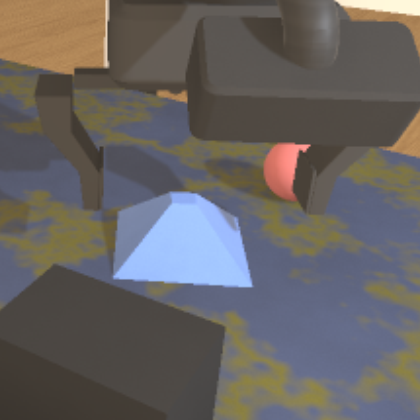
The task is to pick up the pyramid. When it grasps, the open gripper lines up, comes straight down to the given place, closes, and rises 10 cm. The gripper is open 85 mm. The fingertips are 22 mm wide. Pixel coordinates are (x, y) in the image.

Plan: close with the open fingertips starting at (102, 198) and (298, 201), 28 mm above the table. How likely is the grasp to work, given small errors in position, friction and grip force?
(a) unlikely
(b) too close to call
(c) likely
a
